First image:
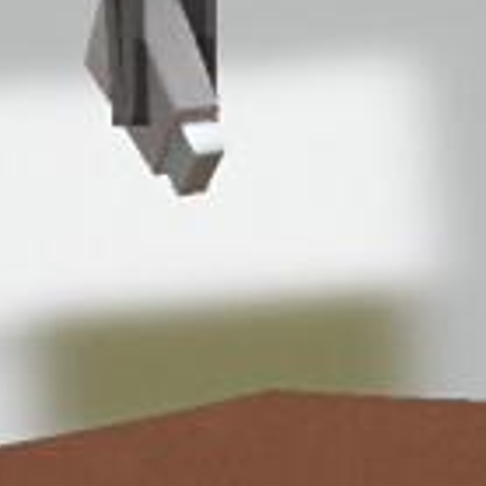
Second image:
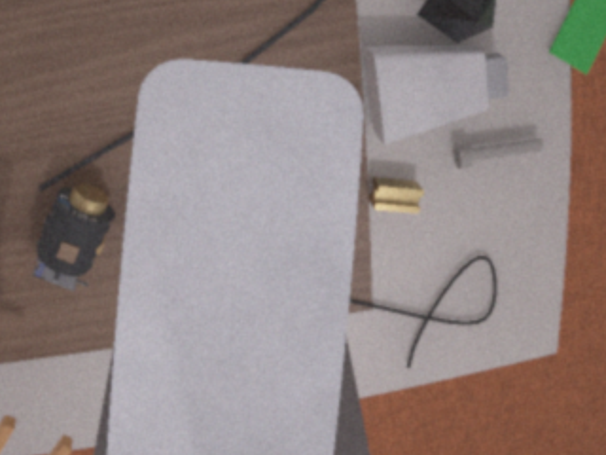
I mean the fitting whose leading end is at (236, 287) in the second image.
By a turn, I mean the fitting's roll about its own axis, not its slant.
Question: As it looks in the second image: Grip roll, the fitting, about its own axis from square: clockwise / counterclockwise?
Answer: clockwise
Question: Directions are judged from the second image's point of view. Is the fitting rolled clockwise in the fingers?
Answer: yes
